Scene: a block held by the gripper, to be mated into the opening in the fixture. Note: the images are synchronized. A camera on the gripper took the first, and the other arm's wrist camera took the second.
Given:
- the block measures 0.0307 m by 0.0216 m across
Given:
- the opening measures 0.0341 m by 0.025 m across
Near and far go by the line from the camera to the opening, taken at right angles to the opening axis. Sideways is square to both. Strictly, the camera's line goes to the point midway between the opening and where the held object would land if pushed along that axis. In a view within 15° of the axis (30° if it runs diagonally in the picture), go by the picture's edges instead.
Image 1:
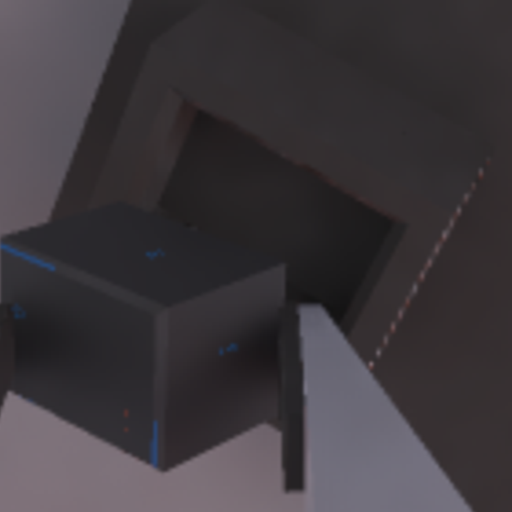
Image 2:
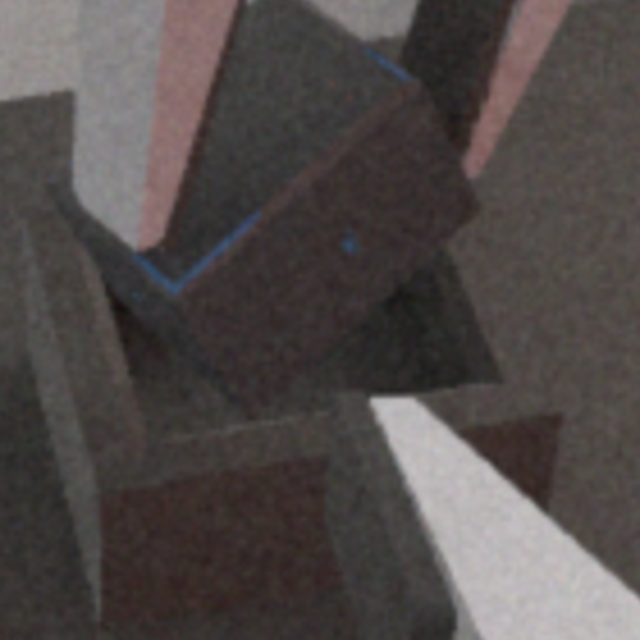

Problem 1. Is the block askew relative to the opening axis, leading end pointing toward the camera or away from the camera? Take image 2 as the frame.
away
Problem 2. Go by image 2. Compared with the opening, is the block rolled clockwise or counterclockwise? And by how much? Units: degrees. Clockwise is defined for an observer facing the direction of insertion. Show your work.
Across its leading end, its midline runs from x=194, y=358 to x=406, y=166
Matched to the opening, that would run from x=169, y=317 to x=435, y=204
So it's rolled about 24° counterclockwise
Answer: counterclockwise, 24°
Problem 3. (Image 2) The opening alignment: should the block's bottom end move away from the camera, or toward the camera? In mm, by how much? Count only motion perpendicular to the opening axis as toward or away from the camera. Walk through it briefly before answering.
Image 2: leading end at x=301, y=261, opening at x=282, y=307
Image 1: leading end at x=201, y=303, opening at x=250, y=233
Let g be the gap along the axis, d the offset away from image 2's camera, and s the offset to the right in image 2
s ≈ 1.7 mm
In image 2 it looks 4.6 mm out along the axis: 0.65 g + 0.76 d = 4.6
In image 1 it looks 11.4 mm out along the axis: 0.58 g - 0.82 d + 0.06 s = 11.4
Solving: g = 12.7 mm, d = -4.8 mm
Answer: away, 4.8 mm
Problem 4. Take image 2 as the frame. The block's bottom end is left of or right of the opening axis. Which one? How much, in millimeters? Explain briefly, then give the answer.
Leading end at x=301, y=261, opening at x=282, y=307
Gap along the axis ≈ 12.9 mm
Pushed straight in, it lands at x=296, y=344
Its miss has a component of 16.3 px right
Scale that way ≈ 9.8 px/mm
Offset = 16.3 / 9.8 = 1.7 mm
Answer: right, 1.7 mm
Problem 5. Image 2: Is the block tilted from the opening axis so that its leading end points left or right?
right
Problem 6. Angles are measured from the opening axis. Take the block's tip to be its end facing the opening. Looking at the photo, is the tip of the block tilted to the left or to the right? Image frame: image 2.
To the right.
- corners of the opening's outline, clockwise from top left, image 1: x=176, y=104, x=390, y=227, x=320, y=358, x=121, y=239
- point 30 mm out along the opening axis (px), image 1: x=157, y=338
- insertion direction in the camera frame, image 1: [0.37, -0.38, 0.85]
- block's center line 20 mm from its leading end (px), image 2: x=234, y=147
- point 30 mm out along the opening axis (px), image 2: x=292, y=105
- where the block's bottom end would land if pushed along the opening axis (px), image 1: x=238, y=260
